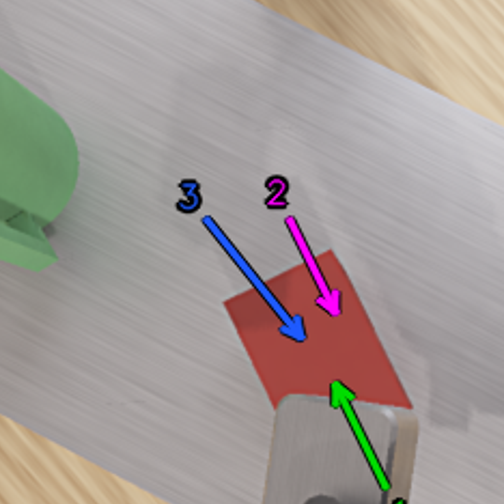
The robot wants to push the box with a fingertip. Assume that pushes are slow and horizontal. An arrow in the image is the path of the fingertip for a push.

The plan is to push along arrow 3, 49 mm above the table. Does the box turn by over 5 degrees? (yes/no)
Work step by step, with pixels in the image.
The push goes from [206, 219] to [300, 337].
In the image, it goes mostly down.
The center of mass is at [324, 358]. Projected to the push's height, it's at [318, 355].
The push's line passes through the center of mass.
Pushing down, through the center of mass, slides it with almost no turn.
Answer: no
